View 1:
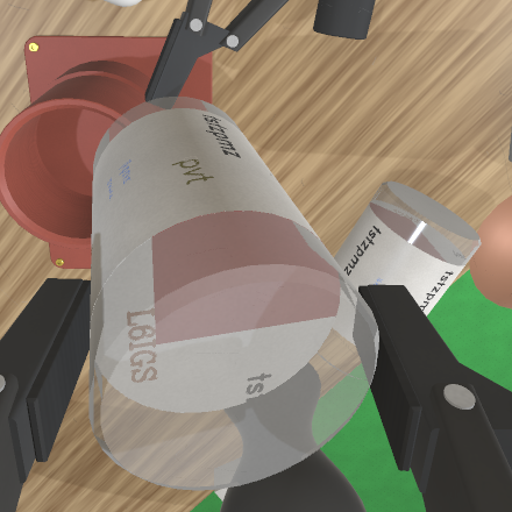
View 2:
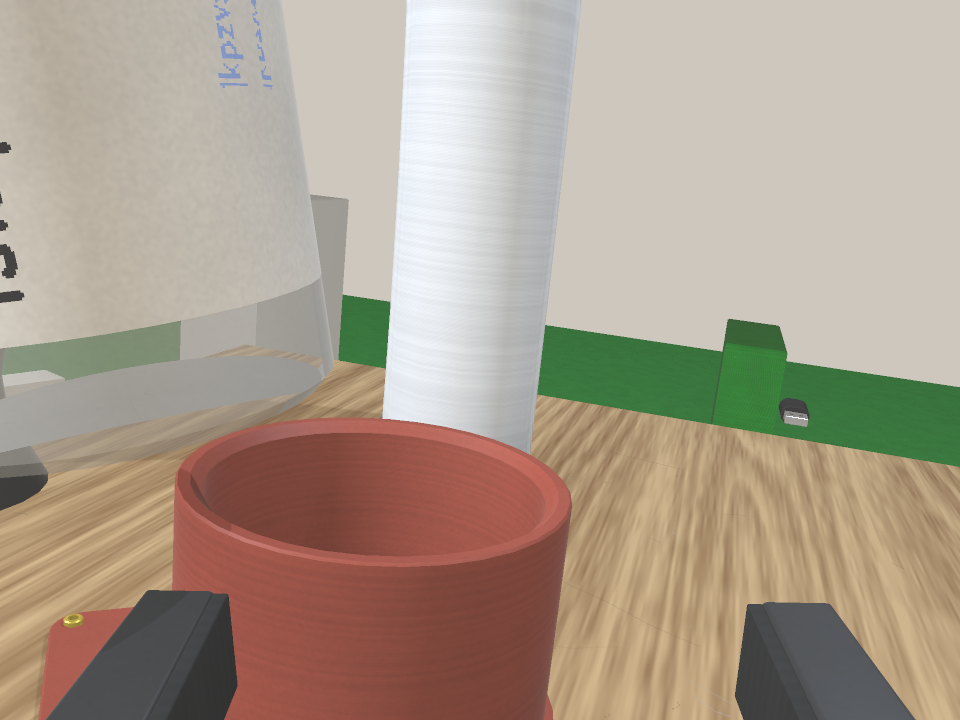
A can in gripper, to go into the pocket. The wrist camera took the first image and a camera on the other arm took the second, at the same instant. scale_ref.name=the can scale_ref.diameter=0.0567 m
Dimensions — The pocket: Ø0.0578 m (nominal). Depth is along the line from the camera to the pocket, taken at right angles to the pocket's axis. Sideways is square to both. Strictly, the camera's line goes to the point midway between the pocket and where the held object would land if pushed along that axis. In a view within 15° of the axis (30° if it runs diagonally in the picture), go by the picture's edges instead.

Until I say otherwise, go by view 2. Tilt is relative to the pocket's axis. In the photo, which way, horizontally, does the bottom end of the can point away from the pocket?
Right
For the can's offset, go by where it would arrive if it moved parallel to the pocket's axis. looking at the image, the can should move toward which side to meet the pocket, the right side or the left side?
the right side
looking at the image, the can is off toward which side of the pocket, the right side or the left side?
the left side
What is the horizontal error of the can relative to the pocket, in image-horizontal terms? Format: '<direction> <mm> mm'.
left 37.6 mm
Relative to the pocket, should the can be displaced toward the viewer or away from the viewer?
Away from the viewer
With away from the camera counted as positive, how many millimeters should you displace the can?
18.0 mm
